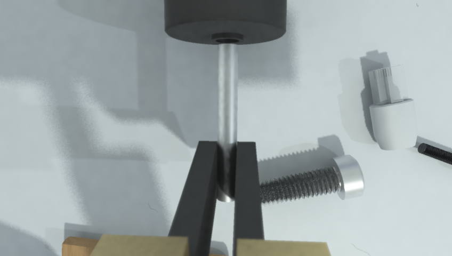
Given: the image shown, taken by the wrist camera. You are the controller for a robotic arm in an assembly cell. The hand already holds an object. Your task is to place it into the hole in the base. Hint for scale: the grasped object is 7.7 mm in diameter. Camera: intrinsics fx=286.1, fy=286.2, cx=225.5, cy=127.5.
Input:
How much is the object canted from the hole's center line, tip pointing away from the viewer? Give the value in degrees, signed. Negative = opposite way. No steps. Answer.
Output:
0.0
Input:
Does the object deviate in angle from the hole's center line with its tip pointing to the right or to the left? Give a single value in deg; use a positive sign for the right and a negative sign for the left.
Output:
-0.1
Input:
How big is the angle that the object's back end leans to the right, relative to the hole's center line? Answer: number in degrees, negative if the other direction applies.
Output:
0.1
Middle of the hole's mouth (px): (227, 41)
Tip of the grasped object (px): (227, 45)
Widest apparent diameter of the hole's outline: 24 px
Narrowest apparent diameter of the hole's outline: 4 px
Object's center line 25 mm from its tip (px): (227, 113)
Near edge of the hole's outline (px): (227, 38)
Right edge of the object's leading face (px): (238, 45)
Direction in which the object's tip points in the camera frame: [0.01, -0.99, -0.12]
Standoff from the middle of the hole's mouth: 0.002 m
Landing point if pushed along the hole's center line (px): (227, 41)
